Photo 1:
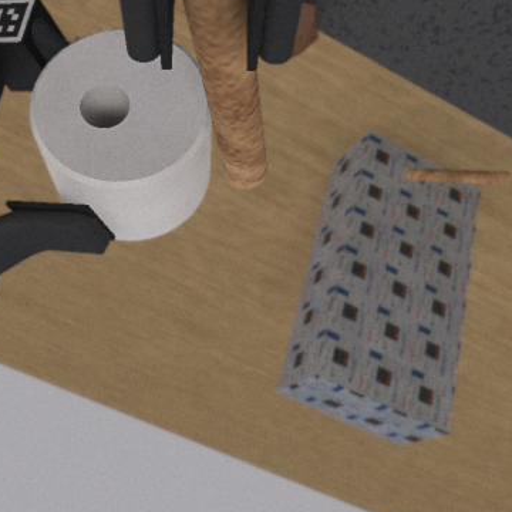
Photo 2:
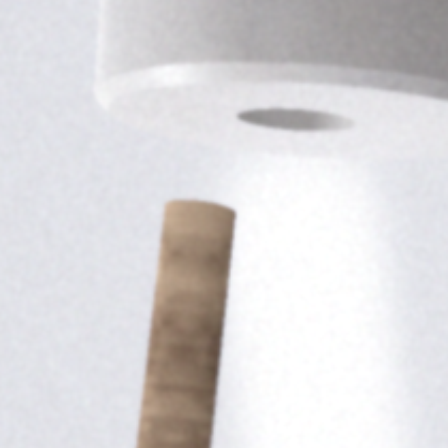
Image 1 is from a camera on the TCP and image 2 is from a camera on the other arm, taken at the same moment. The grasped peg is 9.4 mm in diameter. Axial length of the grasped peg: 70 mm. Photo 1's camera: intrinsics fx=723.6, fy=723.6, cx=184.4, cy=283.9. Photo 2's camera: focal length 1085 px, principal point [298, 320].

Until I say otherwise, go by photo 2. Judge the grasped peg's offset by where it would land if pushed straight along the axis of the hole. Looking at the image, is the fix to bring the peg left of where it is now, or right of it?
The fix is to bring it right.
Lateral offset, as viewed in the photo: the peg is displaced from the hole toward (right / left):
Left
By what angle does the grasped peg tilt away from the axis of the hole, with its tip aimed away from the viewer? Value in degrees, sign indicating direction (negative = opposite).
8
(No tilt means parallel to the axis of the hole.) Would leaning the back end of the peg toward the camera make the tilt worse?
Yes
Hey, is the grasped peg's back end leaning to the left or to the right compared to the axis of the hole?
left
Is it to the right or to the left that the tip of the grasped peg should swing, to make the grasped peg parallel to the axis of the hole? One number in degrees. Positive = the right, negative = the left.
-2
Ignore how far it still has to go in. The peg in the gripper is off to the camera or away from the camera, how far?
Away from the camera, 36.0 mm.
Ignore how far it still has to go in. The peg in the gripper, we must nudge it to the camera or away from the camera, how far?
To the camera, 36.0 mm.
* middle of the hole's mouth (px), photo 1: [104, 106]
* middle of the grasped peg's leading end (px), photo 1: [245, 169]
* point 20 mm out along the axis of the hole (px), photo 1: [92, 53]
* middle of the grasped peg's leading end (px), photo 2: [200, 208]
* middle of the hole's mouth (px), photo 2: [296, 120]
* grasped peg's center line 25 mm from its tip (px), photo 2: [178, 401]
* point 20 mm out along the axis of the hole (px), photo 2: [283, 326]
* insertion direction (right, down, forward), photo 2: [0.06, -1.00, 0.00]
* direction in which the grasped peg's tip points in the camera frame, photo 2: [0.10, -0.99, 0.14]
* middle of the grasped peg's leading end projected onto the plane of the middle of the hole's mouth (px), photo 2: [203, 164]
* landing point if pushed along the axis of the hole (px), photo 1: [244, 180]
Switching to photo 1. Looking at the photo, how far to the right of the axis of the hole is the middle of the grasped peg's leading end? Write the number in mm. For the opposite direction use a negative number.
30.6
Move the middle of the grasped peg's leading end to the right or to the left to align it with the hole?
left
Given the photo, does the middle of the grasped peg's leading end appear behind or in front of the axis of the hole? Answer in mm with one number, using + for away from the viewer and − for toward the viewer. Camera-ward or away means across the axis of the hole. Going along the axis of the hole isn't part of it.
-21.5
